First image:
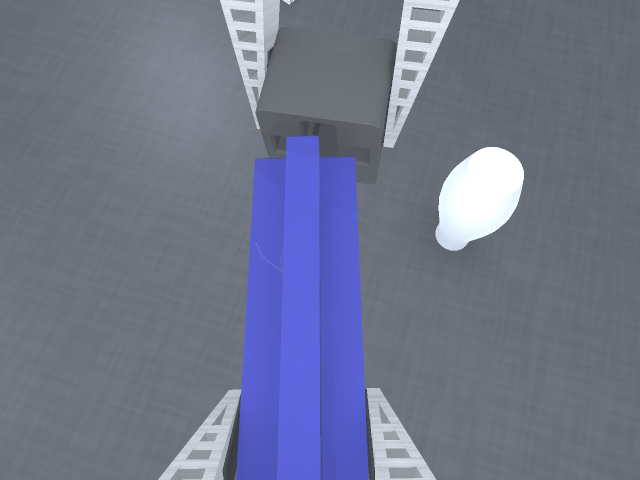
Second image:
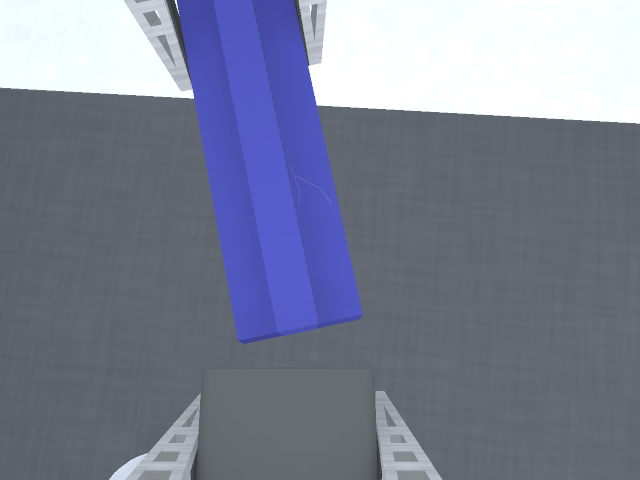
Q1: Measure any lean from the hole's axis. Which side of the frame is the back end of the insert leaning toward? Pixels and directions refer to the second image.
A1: Left
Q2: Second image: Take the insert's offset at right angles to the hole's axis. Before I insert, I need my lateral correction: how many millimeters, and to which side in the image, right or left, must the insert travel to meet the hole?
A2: 2.6 mm, left
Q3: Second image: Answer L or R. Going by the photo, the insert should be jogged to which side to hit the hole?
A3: L
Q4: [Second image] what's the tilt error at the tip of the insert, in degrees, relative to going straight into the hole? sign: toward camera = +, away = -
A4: -5°
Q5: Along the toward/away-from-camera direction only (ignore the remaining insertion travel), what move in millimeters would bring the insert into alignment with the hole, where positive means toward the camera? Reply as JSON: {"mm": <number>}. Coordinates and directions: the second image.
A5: {"mm": -6.9}
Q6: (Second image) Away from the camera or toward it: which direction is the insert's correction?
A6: Away from the camera.
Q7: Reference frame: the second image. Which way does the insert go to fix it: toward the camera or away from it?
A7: Away from the camera, 6.9 mm.
